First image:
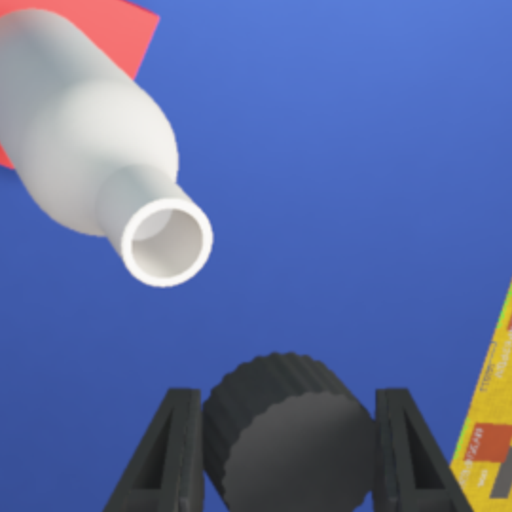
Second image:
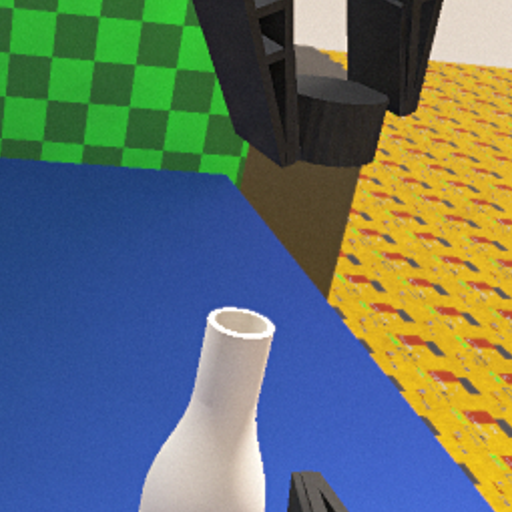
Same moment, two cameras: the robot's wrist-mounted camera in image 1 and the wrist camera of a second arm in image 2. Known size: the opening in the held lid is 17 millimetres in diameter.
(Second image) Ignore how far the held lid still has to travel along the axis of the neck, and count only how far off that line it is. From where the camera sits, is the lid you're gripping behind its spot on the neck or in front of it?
In front
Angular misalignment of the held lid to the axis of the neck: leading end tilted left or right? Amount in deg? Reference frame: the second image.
0.6° right
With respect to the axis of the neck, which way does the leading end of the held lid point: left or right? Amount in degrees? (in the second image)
0.6° right
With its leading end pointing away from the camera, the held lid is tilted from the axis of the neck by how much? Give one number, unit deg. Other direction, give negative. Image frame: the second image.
-0.3
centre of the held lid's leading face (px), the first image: [272, 424]
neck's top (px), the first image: [167, 243]
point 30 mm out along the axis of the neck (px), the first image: [225, 316]
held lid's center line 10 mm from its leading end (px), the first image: [297, 459]
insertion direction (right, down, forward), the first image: [-0.36, -0.40, 0.84]
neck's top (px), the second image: [241, 322]
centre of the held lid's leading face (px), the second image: [318, 149]
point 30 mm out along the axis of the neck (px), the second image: [268, 197]
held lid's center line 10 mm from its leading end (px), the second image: [329, 100]
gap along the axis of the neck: 4.4 cm
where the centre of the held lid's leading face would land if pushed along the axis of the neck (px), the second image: [273, 342]
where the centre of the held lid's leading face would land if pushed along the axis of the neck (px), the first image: [181, 301]
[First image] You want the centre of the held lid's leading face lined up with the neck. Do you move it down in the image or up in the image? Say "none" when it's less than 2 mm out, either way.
up
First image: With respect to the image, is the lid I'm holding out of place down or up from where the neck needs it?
down
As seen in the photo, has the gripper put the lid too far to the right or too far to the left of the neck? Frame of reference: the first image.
It has put it too far to the right.
